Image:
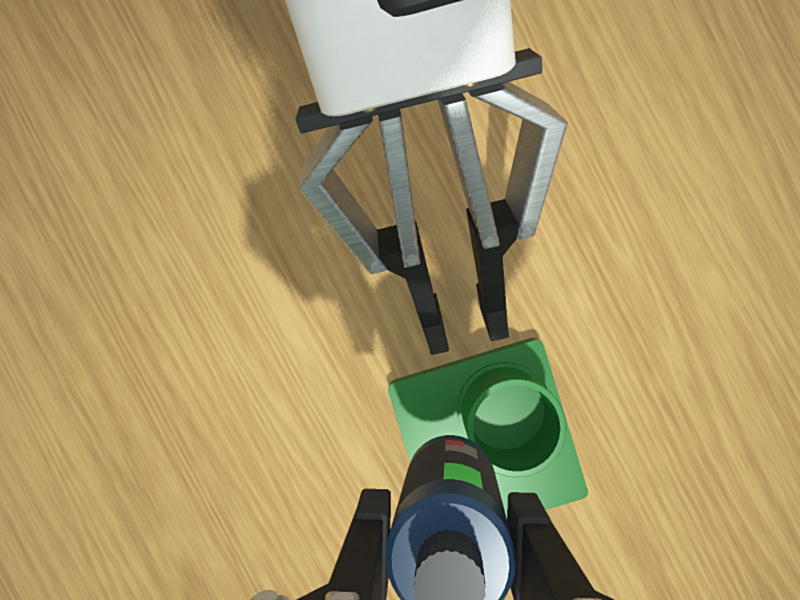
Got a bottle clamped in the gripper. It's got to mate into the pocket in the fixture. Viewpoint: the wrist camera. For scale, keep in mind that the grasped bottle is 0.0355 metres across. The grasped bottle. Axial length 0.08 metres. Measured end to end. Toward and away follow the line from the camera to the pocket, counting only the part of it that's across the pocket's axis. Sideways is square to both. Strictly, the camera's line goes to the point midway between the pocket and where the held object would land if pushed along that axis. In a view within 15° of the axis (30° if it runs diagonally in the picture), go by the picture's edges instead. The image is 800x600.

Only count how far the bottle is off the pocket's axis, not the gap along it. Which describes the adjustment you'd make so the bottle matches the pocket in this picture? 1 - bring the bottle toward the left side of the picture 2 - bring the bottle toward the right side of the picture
2

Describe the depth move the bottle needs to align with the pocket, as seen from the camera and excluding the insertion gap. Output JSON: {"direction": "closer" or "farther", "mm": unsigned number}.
{"direction": "closer", "mm": 1.8}

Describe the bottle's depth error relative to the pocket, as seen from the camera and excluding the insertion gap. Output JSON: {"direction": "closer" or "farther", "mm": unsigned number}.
{"direction": "farther", "mm": 1.8}

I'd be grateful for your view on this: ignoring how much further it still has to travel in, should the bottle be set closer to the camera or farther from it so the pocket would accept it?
closer

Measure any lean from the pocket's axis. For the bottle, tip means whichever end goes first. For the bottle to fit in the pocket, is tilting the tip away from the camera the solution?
No

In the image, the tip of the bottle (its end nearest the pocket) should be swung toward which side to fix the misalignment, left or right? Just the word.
left

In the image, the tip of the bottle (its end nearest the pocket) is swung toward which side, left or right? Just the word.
right

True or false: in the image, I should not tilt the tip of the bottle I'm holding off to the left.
False
